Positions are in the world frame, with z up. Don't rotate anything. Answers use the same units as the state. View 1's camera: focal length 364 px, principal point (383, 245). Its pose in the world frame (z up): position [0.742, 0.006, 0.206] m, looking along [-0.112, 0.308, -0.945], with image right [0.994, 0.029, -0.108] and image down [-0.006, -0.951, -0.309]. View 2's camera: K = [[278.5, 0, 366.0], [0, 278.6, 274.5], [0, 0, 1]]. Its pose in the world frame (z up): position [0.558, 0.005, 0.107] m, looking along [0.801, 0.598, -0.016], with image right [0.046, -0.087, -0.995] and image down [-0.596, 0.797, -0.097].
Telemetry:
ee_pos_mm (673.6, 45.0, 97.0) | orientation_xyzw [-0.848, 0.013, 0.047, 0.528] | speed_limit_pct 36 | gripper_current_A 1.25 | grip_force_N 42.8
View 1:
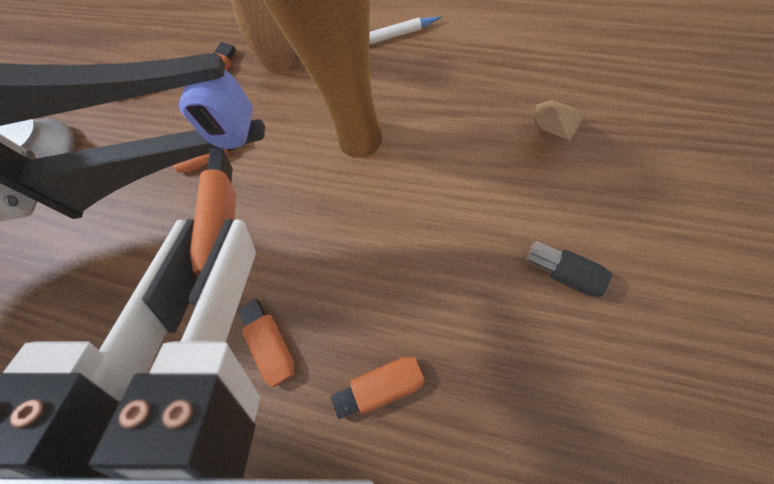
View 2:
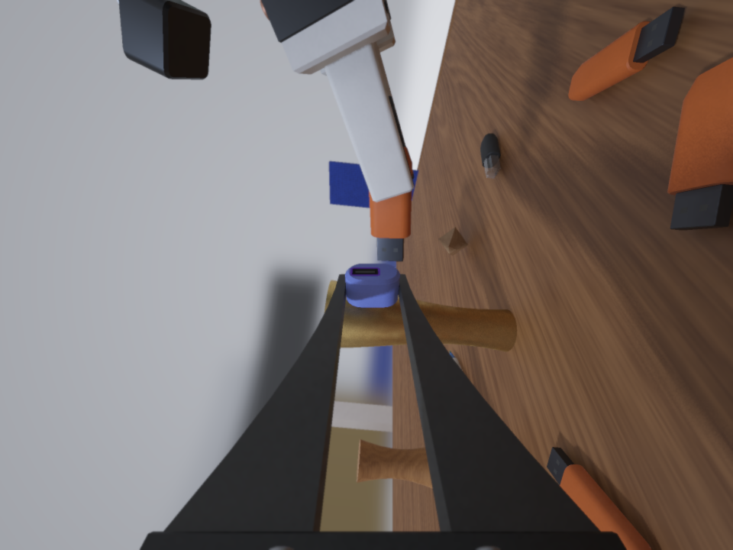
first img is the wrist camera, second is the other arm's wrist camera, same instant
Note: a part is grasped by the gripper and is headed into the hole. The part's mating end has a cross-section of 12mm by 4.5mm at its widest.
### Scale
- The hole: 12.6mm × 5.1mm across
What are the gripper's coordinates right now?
(673.6, 45.0, 97.0)
